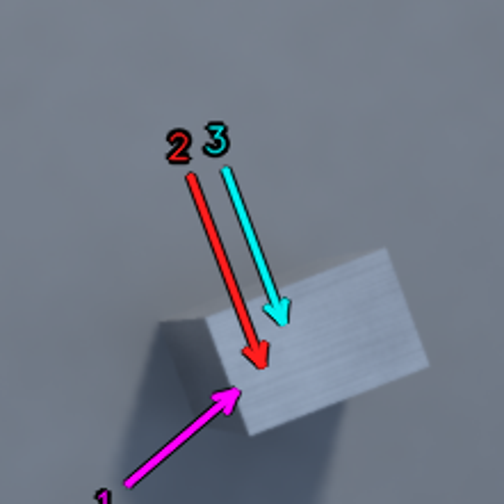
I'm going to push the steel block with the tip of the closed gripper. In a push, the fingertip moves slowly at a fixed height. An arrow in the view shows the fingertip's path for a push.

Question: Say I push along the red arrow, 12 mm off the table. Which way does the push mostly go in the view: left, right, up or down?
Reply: down

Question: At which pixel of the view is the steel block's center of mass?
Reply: (285, 342)

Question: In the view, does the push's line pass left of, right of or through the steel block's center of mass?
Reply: Left of it

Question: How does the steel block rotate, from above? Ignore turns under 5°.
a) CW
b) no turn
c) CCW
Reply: c
